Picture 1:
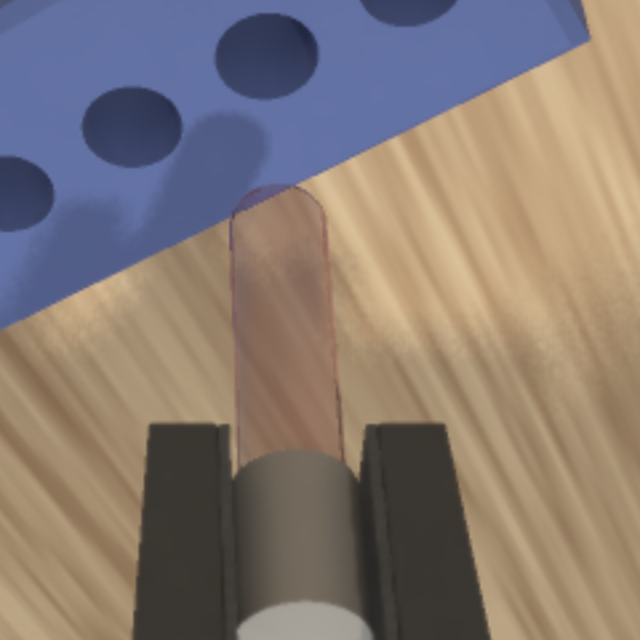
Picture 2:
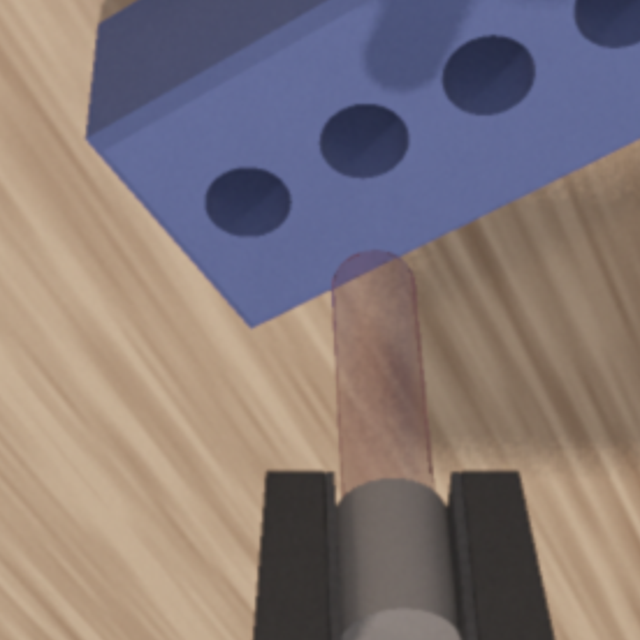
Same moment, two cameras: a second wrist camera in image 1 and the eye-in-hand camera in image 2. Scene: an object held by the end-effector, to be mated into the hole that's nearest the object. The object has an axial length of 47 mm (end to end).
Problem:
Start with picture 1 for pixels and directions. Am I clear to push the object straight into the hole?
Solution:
Yes. It's lined up and straight, so guide it straight in.
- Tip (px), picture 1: [277, 217]
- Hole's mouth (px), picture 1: [266, 57]
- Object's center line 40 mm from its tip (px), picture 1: [297, 568]
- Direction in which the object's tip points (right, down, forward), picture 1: [0.01, -0.77, 0.64]
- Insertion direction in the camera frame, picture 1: [0.00, -0.77, 0.64]
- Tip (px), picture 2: [372, 279]
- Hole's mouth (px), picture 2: [364, 141]
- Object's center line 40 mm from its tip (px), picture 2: [394, 580]
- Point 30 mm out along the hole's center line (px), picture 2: [375, 324]
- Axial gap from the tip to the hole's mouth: 23.2 mm
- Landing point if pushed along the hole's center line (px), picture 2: [364, 141]
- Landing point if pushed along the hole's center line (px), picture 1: [267, 57]
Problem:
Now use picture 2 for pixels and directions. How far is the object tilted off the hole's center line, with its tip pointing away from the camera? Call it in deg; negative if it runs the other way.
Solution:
0
